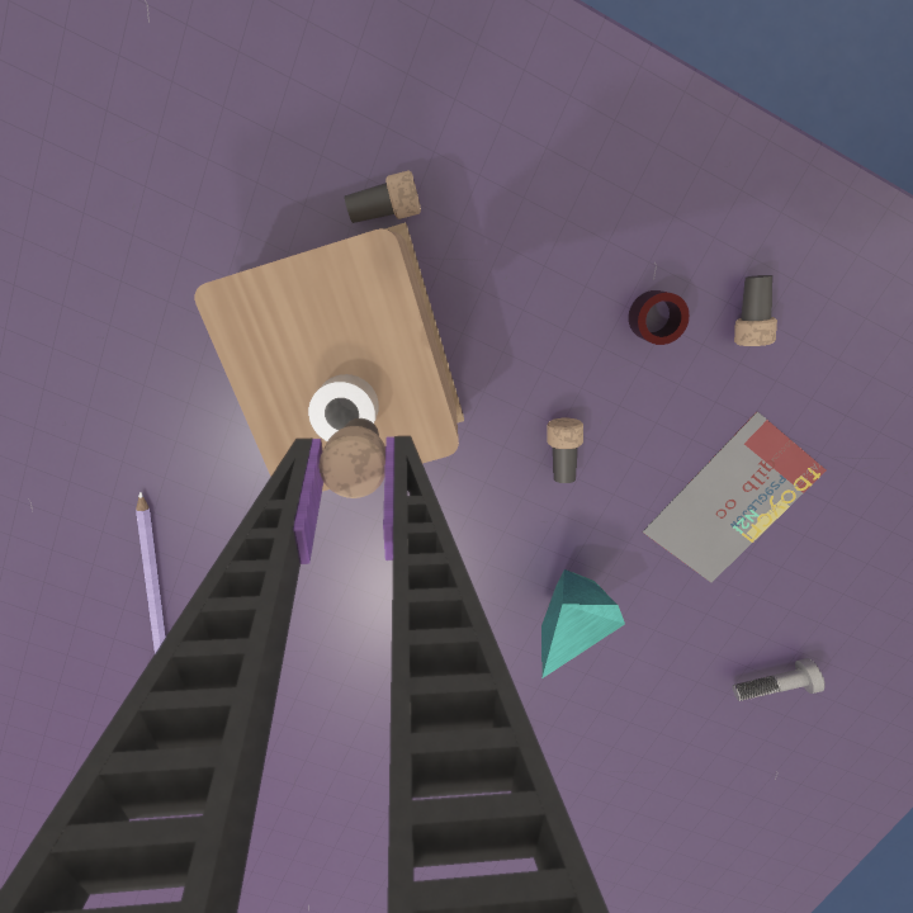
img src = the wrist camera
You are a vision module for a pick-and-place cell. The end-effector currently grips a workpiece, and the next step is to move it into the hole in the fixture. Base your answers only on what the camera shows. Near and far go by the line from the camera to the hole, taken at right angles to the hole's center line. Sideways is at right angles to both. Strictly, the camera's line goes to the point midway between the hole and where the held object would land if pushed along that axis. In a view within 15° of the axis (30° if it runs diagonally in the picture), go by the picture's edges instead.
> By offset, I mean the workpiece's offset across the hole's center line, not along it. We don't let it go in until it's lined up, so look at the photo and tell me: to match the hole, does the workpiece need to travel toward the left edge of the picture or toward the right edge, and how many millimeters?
Toward the left edge, 9 mm

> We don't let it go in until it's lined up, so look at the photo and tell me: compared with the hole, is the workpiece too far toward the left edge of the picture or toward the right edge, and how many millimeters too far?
Toward the right edge, 9 mm

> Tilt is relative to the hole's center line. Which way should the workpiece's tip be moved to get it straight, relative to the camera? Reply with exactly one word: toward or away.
toward

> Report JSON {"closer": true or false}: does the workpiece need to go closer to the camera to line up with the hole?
{"closer": false}

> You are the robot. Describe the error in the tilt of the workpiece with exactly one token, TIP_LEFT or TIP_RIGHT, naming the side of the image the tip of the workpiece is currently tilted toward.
TIP_LEFT

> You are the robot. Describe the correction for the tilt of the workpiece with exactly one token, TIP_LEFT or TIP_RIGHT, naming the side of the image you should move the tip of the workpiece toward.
TIP_RIGHT
